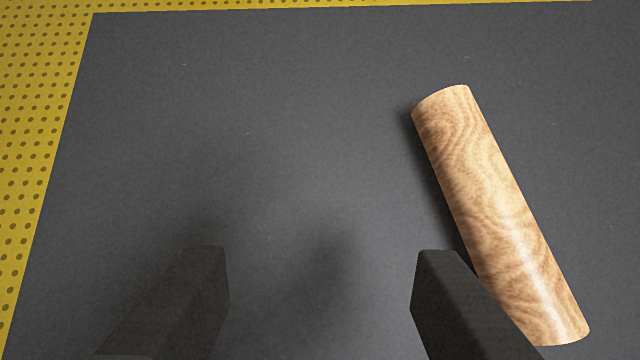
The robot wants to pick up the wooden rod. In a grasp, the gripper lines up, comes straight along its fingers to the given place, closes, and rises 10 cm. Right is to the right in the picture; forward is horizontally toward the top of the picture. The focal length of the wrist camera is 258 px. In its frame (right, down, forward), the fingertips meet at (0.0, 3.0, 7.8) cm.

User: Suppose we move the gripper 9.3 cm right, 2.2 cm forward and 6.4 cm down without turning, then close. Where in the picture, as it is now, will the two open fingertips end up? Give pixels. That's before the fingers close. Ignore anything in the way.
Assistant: (434, 226) and (534, 228)

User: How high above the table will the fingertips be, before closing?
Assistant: 0.9 cm

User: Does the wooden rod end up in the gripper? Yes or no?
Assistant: Yes
